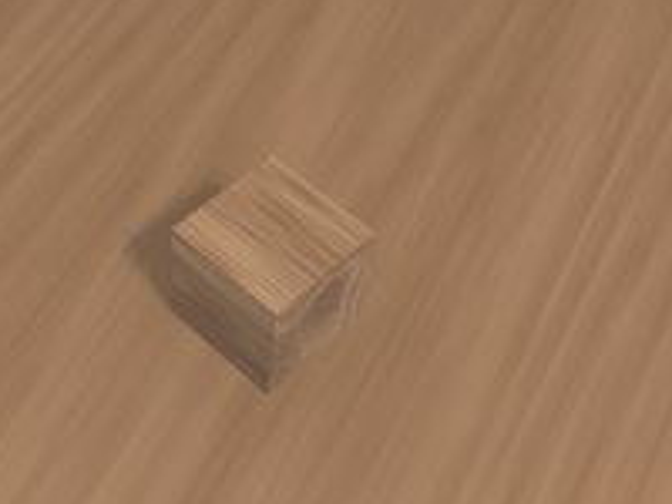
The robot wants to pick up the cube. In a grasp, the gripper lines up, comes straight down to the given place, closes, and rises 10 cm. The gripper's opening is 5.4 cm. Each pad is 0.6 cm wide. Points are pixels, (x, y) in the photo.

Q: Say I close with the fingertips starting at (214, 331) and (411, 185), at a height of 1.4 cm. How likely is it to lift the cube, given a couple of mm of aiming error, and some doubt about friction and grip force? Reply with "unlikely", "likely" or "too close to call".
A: likely
